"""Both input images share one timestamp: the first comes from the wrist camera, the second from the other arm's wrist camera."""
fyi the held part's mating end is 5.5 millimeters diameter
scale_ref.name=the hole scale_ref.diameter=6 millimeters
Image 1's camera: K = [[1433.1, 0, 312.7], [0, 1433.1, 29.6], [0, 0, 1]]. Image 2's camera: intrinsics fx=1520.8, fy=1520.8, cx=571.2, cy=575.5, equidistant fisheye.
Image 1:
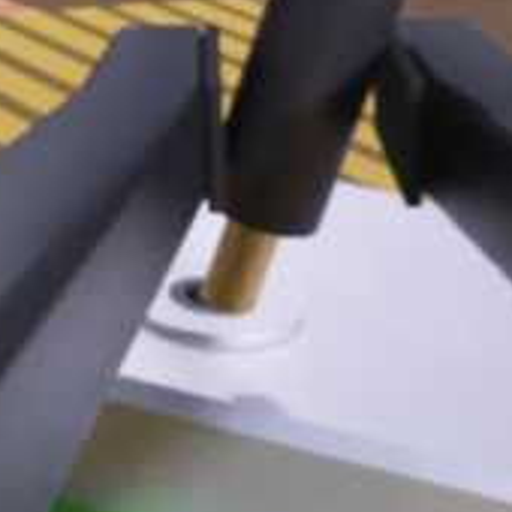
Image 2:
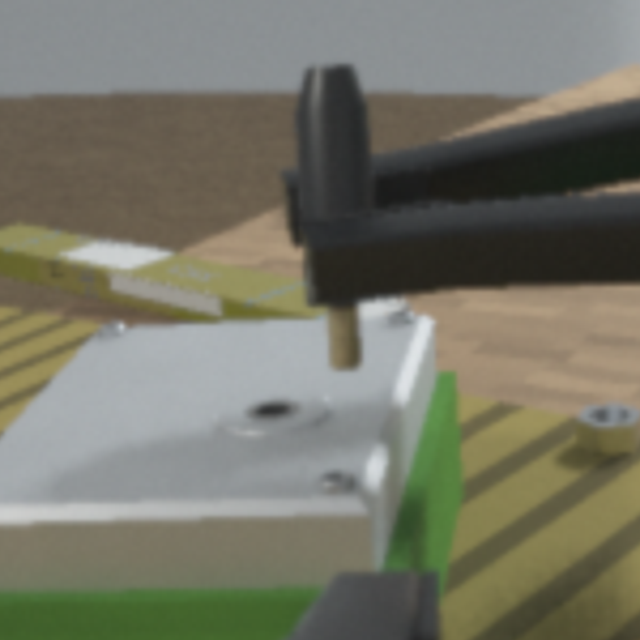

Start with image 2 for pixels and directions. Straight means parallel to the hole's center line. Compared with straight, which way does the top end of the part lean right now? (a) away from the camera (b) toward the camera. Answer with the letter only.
a
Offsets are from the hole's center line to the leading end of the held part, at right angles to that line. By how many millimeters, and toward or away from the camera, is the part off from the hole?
2 mm away from the camera.
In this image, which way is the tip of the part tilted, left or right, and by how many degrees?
Left, 2 degrees
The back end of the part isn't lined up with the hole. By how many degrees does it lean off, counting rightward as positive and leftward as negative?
+2°
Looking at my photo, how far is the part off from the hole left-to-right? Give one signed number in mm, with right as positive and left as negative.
+13 mm
